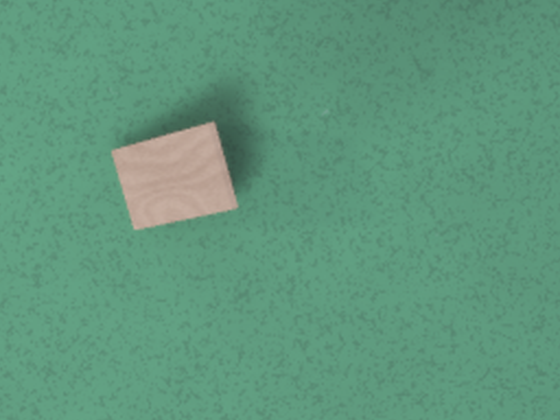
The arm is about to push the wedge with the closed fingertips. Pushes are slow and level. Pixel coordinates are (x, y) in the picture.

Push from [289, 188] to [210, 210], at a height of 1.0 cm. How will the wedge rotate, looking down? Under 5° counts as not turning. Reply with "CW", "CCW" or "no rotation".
CW
